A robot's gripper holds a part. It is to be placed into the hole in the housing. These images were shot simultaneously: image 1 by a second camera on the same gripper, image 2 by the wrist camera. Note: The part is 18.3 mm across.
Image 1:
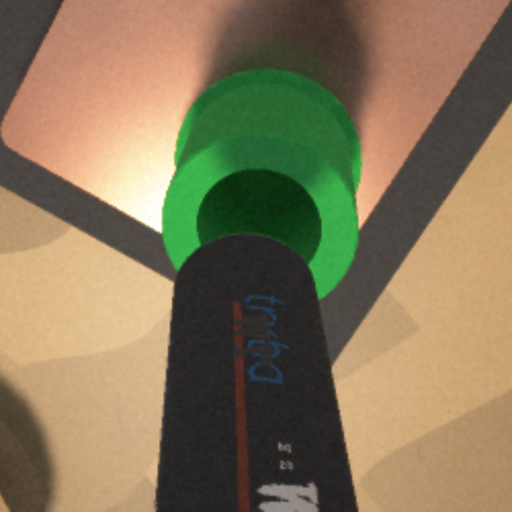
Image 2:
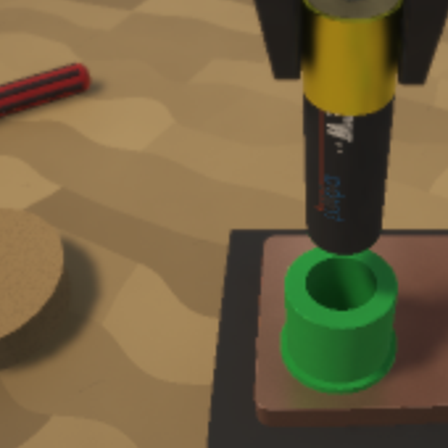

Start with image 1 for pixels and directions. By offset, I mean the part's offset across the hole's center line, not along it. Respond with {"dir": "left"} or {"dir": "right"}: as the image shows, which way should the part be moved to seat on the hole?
{"dir": "right"}
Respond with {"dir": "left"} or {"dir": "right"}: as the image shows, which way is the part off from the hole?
{"dir": "left"}
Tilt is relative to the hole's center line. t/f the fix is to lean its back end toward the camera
true
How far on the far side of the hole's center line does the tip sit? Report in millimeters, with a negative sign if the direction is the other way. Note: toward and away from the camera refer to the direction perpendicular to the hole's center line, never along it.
-0.4
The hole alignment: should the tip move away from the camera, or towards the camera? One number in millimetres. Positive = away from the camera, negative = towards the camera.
+0.4
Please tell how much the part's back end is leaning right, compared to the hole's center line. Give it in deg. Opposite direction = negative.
+7
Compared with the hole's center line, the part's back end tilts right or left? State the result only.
Right
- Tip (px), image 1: (244, 293)
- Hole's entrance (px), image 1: (258, 227)
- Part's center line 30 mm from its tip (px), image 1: (254, 487)
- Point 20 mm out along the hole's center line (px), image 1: (249, 298)
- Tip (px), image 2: (344, 226)
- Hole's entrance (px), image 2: (341, 282)
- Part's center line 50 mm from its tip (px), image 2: (350, 60)
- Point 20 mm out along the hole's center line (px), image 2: (343, 228)
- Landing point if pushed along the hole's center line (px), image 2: (341, 280)
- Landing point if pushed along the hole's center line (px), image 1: (254, 224)
